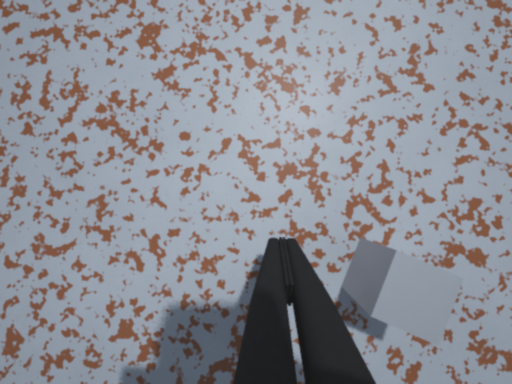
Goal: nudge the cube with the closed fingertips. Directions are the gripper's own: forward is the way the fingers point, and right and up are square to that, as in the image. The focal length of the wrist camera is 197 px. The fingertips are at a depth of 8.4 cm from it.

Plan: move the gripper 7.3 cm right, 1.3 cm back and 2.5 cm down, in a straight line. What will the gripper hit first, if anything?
The cube

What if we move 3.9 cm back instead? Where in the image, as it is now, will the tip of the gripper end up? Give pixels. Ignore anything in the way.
[296, 352]

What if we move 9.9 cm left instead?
[54, 242]

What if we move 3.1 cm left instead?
[208, 245]

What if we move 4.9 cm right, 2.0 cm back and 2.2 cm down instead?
[411, 328]
